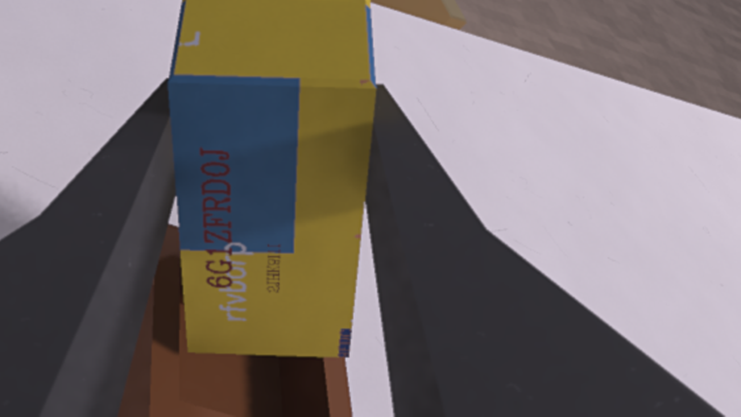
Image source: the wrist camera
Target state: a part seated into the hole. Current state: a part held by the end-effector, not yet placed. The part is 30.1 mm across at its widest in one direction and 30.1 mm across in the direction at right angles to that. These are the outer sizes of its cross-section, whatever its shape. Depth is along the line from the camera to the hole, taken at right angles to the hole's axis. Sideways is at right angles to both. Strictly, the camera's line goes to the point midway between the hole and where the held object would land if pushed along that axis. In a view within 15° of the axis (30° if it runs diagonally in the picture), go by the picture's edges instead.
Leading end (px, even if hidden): (271, 292)
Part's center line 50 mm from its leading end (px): (273, 106)
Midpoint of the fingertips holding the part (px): (274, 117)
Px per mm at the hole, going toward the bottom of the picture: 5.1
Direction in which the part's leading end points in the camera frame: [-0.01, 0.77, 0.64]
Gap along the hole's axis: 10.4 mm
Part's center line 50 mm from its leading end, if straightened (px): (428, 136)
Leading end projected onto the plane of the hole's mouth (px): (243, 319)
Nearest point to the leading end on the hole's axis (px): (283, 316)
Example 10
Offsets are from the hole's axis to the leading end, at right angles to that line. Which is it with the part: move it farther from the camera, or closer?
Move it closer to the camera, 2.3 mm.
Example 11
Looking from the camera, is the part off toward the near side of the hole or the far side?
Far side
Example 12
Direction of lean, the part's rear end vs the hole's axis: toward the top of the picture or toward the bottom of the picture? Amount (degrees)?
Up, 25 deg
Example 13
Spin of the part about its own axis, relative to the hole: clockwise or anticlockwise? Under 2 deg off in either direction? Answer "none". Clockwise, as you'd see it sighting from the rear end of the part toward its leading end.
Clockwise
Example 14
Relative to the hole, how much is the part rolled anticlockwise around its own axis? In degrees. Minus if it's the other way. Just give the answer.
-6
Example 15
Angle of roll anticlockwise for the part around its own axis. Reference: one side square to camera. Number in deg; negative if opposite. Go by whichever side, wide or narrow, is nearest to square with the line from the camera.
-1
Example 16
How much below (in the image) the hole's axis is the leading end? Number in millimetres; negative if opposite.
-5.1
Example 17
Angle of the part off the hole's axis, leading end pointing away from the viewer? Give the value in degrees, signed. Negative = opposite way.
21
